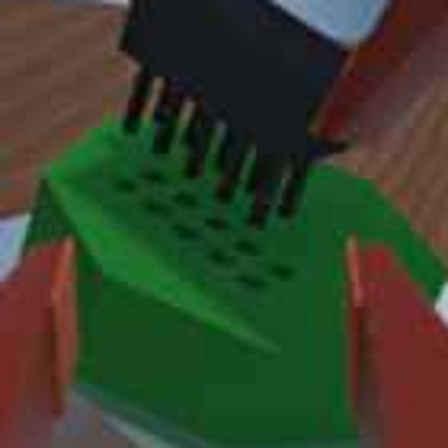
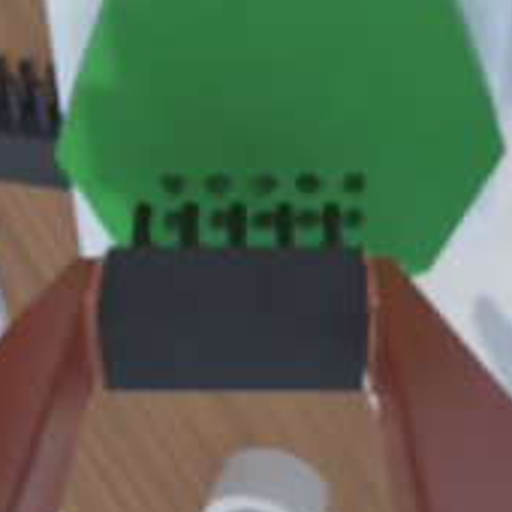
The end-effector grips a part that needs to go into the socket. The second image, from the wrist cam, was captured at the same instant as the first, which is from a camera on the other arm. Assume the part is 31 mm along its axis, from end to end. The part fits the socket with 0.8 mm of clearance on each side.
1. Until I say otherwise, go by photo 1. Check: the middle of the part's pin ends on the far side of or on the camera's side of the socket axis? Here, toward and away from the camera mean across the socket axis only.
far side
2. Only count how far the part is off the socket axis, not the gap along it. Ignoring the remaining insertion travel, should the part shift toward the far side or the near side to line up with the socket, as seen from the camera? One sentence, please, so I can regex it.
It should shift toward the near side.
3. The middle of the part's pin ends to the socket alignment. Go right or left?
right
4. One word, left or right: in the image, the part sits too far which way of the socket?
left
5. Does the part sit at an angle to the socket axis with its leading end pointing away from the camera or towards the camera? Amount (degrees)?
0°
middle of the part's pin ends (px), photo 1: (205, 171)
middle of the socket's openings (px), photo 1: (202, 226)
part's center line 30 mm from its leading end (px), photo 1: (257, 21)
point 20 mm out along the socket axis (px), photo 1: (236, 130)
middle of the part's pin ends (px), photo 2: (237, 227)
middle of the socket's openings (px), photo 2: (263, 203)
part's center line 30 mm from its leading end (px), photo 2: (233, 350)
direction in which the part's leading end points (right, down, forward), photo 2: [0.00, -0.64, 0.77]
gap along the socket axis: 8.7 mm
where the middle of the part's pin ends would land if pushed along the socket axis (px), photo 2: (238, 196)
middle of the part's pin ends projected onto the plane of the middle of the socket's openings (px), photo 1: (191, 211)
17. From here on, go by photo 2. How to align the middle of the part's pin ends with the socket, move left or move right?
right
